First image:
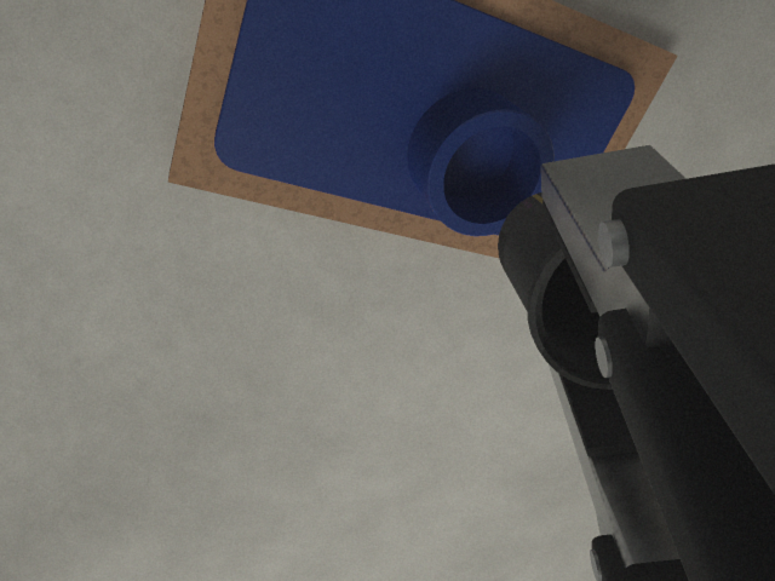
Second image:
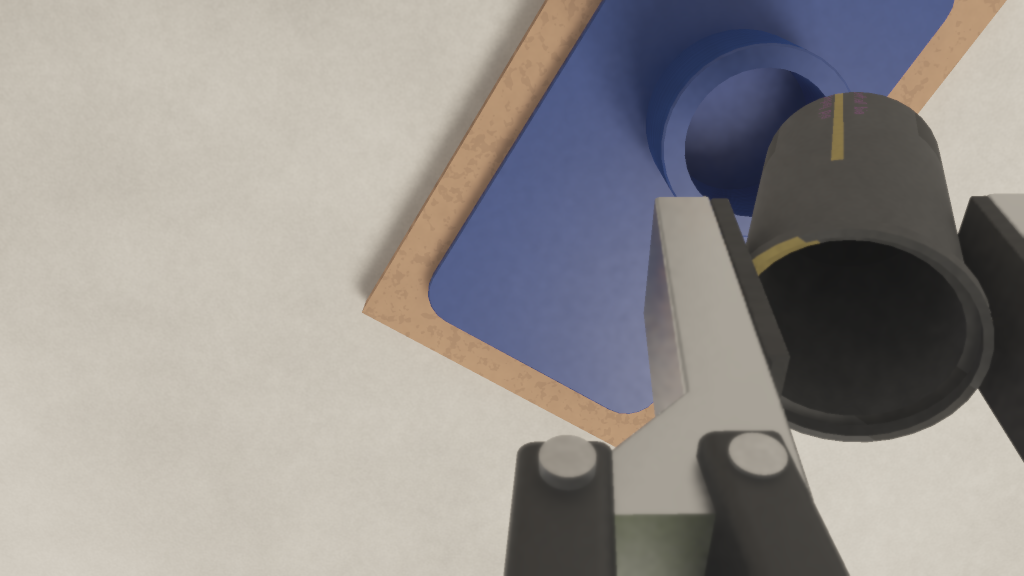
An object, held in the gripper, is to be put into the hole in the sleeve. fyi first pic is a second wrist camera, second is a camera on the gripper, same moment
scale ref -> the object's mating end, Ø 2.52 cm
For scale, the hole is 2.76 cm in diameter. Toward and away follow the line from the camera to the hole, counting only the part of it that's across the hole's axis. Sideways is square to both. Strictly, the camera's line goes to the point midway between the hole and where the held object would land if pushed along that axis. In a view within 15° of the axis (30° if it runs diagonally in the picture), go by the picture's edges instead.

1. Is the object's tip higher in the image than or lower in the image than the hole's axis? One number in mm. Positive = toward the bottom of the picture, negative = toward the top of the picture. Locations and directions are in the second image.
-2.8

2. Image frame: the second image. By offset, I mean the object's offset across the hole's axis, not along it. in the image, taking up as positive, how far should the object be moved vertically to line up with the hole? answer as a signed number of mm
-2.8 mm

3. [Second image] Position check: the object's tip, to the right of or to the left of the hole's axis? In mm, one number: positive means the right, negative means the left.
6.1

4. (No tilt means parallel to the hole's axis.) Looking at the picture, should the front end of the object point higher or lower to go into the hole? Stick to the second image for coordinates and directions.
lower

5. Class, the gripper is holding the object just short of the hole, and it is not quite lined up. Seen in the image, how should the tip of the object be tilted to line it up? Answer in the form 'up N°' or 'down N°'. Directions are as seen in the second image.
down 11°

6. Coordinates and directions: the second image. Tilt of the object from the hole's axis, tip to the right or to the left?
right

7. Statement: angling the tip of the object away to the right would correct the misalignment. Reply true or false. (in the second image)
false

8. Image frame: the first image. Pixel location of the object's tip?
(551, 243)

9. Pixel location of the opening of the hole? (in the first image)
(492, 177)

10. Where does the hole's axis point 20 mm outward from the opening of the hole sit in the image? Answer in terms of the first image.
(525, 209)

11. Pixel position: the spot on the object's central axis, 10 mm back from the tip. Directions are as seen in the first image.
(562, 254)

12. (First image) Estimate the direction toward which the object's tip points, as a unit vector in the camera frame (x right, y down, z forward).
[0.02, -0.31, 0.95]

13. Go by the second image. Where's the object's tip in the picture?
(849, 170)

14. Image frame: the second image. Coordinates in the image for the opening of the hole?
(760, 144)

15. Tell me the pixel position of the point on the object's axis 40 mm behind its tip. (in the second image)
(847, 319)

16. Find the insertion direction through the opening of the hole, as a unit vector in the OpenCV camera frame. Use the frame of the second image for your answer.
[-0.01, -0.39, 0.92]

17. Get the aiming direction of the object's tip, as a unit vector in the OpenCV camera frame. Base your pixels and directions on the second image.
[0.30, -0.54, 0.79]

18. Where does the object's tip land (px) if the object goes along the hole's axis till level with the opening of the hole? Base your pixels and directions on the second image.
(796, 129)

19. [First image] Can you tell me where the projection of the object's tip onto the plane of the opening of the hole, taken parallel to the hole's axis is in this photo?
(503, 194)
